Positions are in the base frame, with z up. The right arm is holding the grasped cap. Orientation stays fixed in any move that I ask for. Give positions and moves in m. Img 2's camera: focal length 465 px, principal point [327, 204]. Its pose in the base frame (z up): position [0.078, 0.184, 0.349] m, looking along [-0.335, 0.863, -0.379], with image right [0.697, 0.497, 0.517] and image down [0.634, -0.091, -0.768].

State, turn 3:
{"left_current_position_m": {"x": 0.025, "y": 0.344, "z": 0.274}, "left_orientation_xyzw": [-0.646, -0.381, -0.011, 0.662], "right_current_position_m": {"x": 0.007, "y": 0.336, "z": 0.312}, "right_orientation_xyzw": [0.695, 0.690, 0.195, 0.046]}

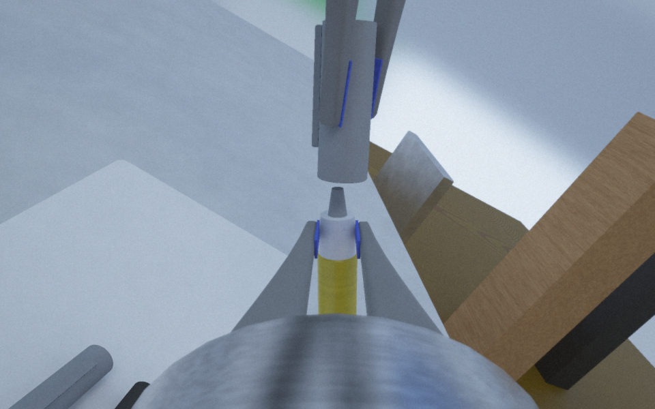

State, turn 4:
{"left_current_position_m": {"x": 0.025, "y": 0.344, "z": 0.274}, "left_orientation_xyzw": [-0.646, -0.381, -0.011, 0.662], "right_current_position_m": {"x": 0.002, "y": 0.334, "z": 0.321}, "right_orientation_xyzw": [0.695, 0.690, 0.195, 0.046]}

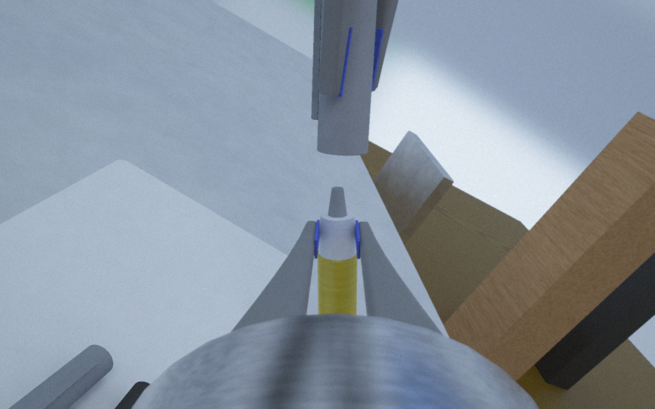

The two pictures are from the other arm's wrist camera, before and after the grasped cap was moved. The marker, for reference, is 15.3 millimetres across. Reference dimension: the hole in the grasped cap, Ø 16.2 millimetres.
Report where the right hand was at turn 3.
{"x": 0.007, "y": 0.336, "z": 0.312}
